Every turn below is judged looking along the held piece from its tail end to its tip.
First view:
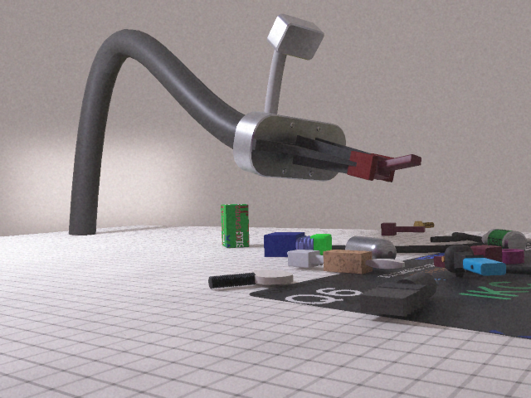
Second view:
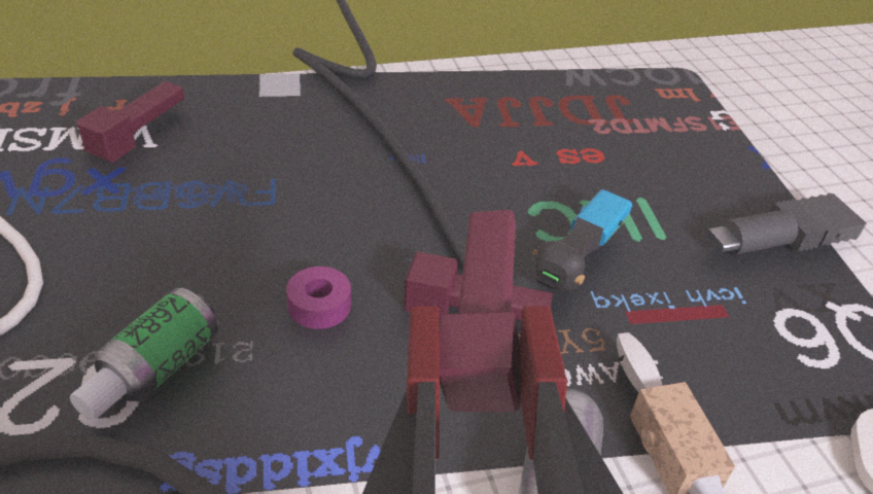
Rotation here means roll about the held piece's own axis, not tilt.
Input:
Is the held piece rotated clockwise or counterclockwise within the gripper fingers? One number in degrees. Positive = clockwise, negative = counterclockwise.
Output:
-11
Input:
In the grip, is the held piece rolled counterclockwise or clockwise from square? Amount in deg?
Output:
counterclockwise, 11 degrees
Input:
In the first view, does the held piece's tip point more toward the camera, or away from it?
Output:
toward
